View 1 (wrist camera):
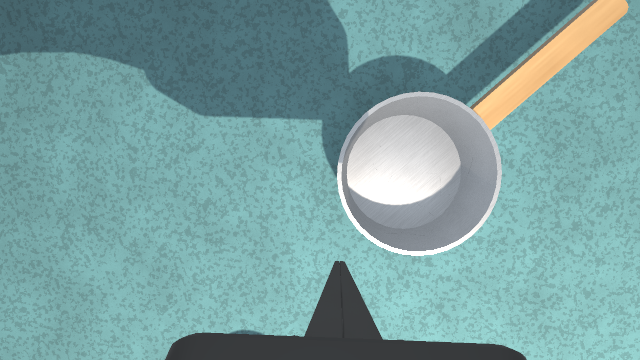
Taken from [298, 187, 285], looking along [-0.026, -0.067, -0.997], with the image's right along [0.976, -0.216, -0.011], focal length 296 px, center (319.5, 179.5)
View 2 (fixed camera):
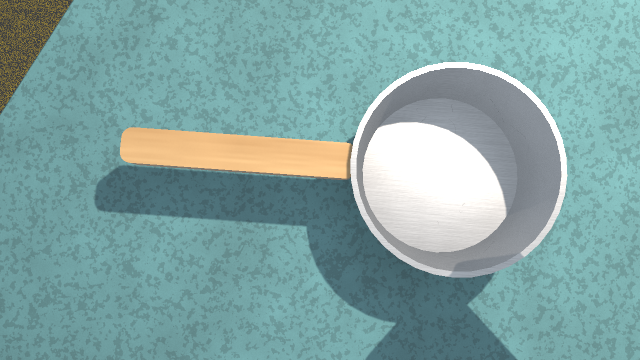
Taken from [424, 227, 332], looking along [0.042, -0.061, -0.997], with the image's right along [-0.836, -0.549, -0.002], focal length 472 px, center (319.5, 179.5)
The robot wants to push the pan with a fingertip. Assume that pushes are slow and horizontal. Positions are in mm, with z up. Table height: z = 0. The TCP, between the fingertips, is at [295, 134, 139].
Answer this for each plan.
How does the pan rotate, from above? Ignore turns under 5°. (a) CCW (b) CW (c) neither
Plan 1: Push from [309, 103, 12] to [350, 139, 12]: c
